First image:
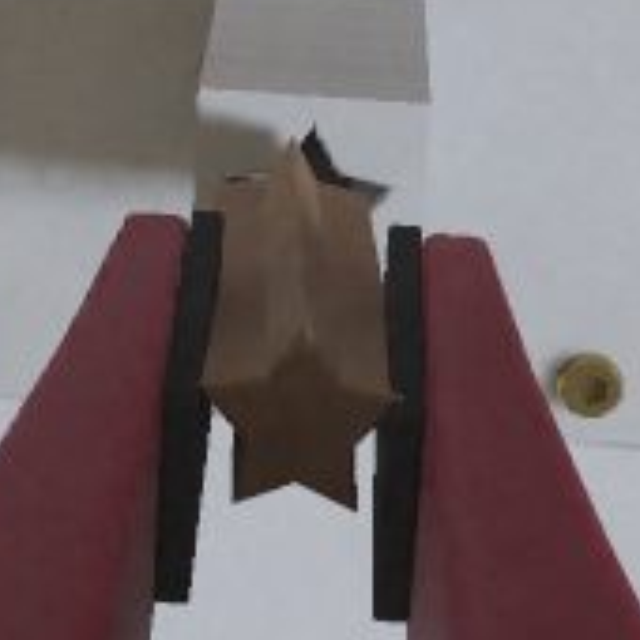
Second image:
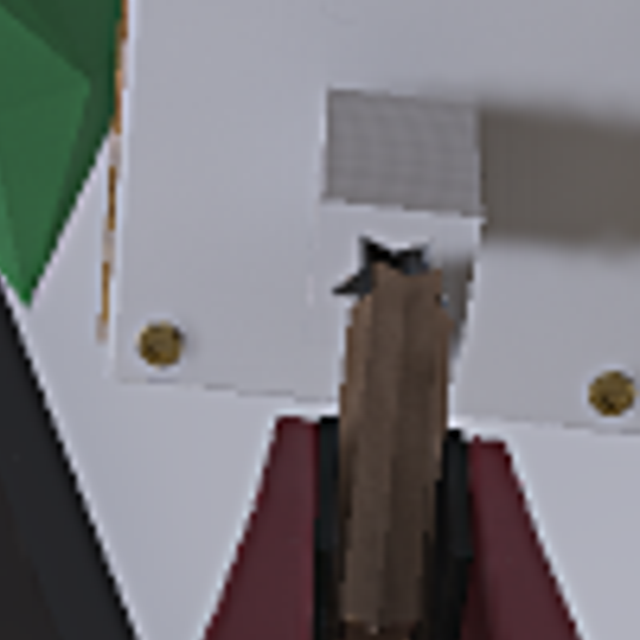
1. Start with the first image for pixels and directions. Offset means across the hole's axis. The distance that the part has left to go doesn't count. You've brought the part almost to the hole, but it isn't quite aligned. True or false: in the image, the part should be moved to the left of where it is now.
False
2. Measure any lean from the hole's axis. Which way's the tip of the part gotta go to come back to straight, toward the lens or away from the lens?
Toward
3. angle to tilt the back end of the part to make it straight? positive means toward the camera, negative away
-9°
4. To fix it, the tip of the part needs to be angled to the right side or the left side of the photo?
It needs to be angled to the right side.
